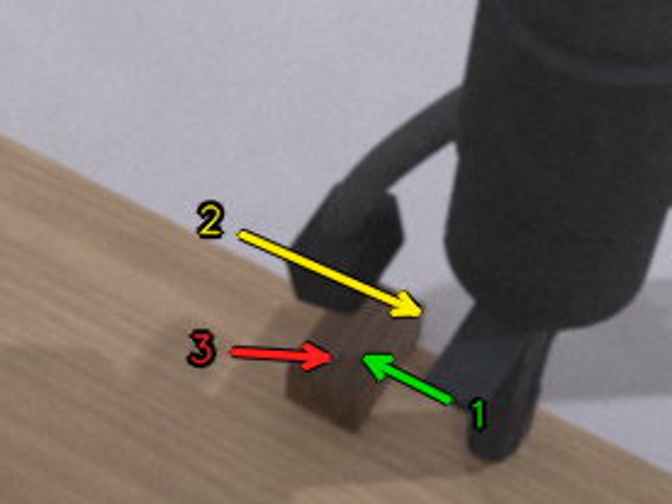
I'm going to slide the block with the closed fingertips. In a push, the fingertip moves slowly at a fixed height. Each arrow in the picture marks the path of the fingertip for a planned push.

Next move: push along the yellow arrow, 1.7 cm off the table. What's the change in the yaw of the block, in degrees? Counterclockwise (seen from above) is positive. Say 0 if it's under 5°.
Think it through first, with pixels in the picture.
The push goes from (242, 234) to (416, 311).
In the picture, it goes mostly right.
The center of mass is at (355, 351). Projected to the push's height, it's at (356, 342).
The push's line passes above the center of mass.
Pushing right, above the center of mass, turns it clockwise.
Answer: -56
